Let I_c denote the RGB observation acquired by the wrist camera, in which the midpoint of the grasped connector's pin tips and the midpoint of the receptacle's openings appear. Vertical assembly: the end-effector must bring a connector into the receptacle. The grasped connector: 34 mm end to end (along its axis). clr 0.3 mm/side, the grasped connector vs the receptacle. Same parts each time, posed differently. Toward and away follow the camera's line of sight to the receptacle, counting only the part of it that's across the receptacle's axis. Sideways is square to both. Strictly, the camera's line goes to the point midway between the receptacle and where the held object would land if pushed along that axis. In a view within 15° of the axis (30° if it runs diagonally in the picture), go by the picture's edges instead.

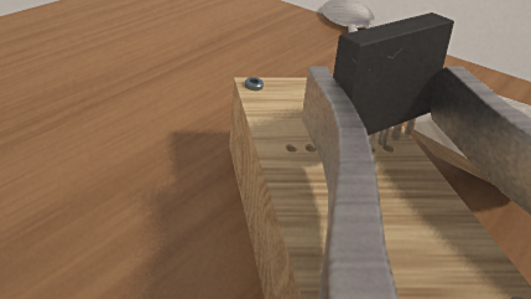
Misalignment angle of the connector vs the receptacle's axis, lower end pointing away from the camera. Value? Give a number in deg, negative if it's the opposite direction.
0.0
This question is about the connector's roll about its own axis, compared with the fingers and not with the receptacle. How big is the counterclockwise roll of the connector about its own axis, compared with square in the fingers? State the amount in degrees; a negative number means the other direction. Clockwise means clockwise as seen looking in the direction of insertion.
25.6

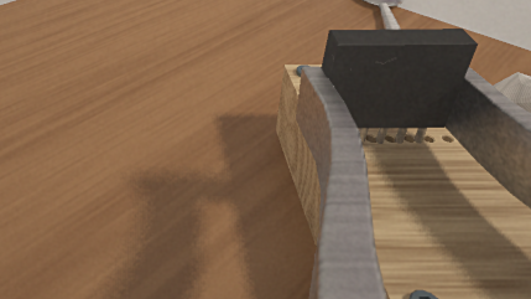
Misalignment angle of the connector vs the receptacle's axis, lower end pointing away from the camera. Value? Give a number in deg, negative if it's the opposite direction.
4.8
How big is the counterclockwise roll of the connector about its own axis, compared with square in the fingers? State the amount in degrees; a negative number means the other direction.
0.1
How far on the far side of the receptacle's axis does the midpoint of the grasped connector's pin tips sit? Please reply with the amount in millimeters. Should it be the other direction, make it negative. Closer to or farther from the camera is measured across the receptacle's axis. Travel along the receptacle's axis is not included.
-6

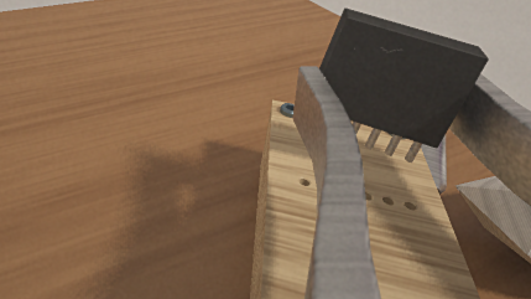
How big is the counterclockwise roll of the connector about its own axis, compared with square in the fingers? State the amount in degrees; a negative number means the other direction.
-14.7
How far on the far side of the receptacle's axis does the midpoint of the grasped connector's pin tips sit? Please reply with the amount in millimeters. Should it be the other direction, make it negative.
8

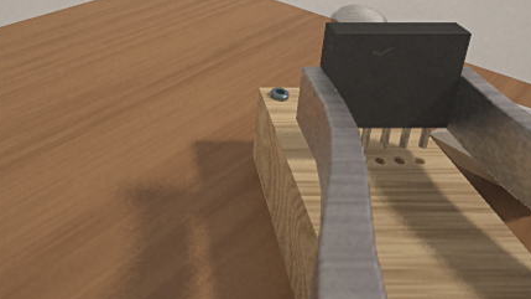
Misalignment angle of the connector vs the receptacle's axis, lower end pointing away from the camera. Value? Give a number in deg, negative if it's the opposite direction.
0.0
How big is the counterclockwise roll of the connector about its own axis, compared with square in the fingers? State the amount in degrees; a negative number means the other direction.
0.0
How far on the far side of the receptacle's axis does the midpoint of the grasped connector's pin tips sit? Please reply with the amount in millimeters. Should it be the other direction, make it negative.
0

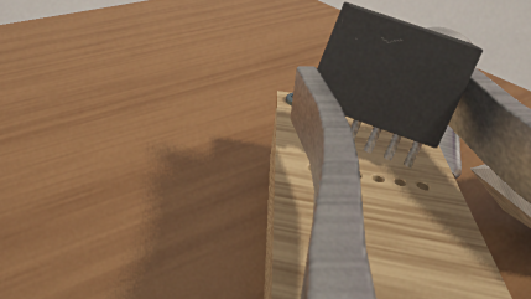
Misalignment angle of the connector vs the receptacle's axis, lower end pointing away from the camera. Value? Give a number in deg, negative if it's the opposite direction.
-15.4
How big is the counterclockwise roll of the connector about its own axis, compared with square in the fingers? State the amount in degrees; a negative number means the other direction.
-10.2
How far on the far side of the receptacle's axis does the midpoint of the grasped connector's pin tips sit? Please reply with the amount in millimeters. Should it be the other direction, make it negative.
4

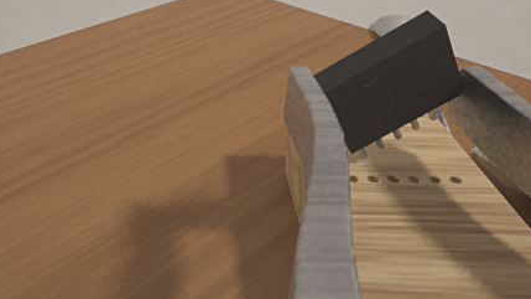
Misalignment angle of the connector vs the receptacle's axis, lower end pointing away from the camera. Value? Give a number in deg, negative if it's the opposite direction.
29.3
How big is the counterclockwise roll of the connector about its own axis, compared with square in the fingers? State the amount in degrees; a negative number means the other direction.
12.8
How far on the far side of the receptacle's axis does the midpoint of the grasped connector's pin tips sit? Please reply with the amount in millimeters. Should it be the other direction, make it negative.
8

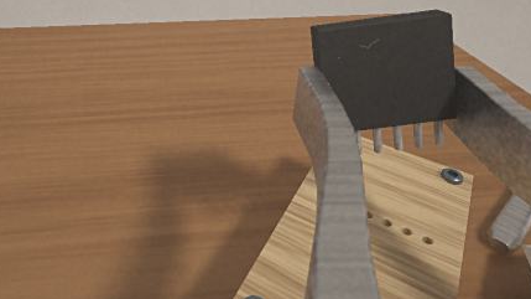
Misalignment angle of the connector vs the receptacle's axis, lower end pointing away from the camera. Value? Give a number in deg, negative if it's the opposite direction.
-6.7
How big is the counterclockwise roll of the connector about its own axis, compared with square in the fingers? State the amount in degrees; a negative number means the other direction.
-0.9
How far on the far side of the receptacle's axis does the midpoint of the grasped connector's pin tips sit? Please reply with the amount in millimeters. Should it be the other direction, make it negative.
-6

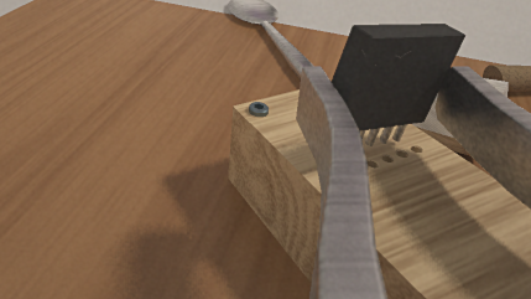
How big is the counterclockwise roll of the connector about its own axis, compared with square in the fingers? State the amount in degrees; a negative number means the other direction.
22.3
